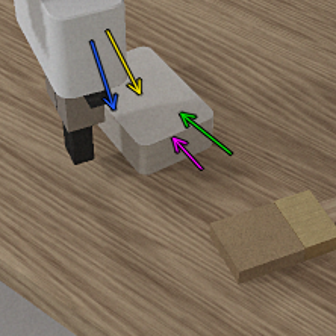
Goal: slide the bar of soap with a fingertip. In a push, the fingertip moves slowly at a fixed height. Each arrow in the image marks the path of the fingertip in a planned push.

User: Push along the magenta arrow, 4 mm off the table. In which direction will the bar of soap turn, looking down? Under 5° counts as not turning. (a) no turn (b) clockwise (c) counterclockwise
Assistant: a
